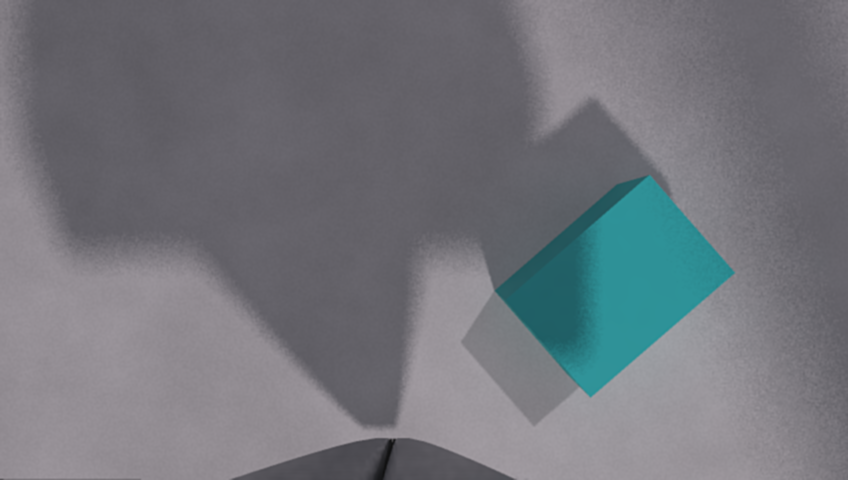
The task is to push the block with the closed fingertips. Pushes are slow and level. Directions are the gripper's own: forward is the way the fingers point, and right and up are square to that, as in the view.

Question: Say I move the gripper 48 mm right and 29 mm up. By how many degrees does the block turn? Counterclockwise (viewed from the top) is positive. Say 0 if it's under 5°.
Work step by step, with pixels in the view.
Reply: The push goes from (392, 469) to (573, 360).
In the view, it goes mostly right.
The center of mass is at (604, 282).
The push's line passes below the center of mass.
Pushing right, below the center of mass, turns it counterclockwise.
Answer: 15
